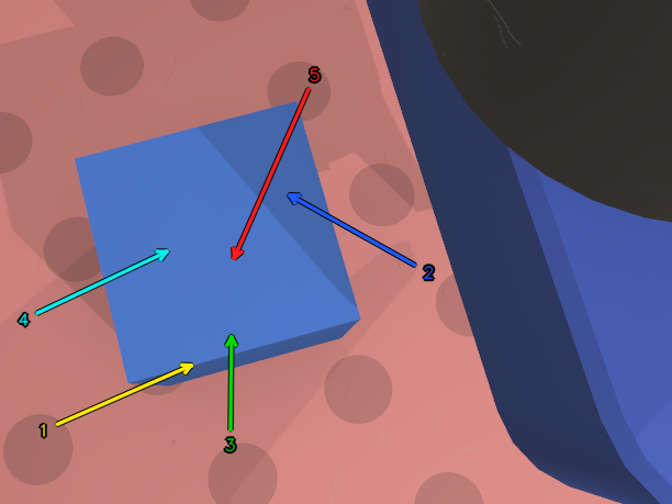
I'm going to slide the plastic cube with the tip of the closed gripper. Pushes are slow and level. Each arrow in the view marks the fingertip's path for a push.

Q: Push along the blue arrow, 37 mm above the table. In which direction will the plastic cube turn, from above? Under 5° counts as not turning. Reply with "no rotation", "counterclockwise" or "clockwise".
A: counterclockwise
